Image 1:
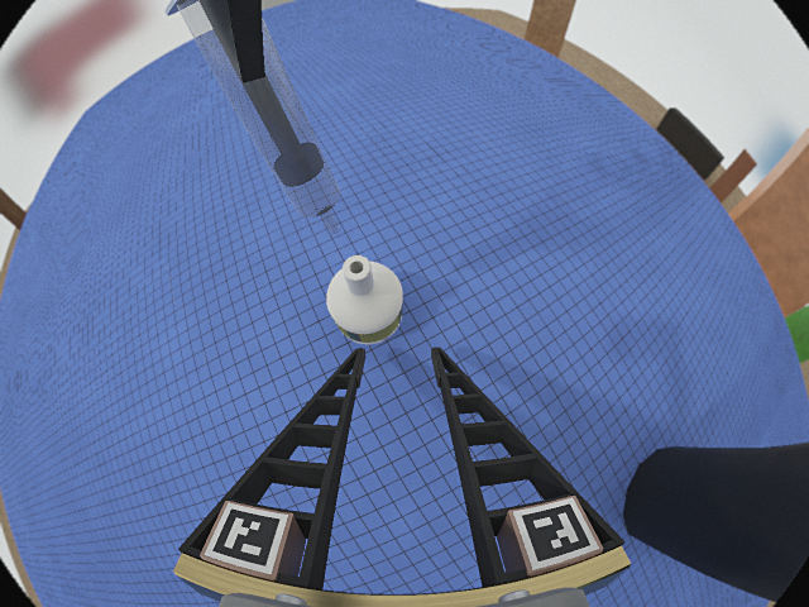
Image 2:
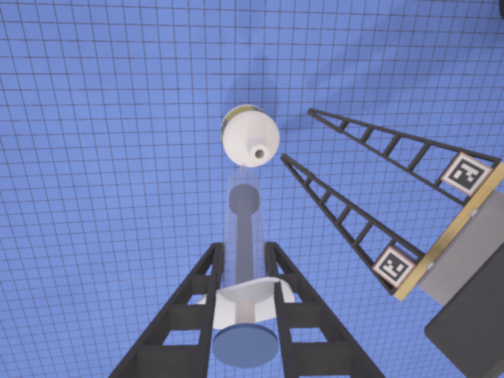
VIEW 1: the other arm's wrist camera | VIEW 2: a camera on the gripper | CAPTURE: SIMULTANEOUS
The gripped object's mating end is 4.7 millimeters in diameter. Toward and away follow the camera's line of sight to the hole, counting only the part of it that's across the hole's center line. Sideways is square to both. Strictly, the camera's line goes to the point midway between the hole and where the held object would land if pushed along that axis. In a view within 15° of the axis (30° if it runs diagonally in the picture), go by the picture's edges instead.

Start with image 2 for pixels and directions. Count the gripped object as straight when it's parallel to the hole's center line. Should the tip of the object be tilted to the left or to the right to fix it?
The tip should be tilted to the left.
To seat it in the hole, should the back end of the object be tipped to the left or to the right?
right
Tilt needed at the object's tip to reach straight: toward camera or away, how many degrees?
Away, 3°
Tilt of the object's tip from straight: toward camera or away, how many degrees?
Toward, 3°
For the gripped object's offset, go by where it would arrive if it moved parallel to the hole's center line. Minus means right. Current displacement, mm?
11 mm
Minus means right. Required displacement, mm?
-11 mm
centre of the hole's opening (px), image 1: (356, 267)
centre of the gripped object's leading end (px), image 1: (335, 230)
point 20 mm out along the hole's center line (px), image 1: (349, 238)
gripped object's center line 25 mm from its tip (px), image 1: (309, 183)
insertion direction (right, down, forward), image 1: [-0.01, 0.38, 0.92]
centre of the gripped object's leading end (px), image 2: (243, 166)
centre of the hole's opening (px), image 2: (259, 154)
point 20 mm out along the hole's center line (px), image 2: (266, 166)
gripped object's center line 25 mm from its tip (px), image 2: (244, 190)
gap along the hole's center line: 13 mm
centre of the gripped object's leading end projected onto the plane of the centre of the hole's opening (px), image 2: (240, 158)
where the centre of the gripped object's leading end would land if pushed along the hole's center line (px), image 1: (340, 248)
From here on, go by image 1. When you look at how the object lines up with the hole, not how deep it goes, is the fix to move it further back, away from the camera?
No
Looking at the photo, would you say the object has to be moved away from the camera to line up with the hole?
No
